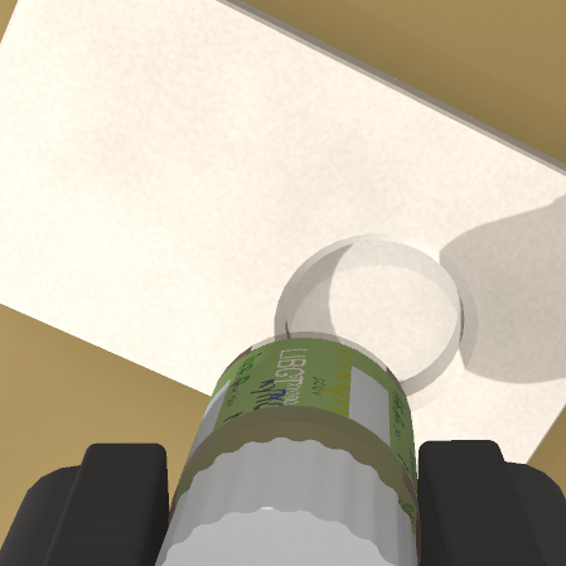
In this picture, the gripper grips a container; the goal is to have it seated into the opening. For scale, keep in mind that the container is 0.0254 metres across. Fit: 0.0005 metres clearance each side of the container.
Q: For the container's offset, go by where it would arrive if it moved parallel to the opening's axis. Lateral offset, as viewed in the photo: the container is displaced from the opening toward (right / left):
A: Left
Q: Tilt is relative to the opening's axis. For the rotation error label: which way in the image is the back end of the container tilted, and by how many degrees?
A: Left, 5°
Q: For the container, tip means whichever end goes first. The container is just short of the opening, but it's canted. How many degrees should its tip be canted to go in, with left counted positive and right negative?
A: +5°
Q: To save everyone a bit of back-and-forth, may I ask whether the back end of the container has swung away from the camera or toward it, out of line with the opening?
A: Toward
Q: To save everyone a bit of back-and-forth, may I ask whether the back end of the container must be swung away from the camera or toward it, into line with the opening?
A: Away
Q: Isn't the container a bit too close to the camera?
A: No
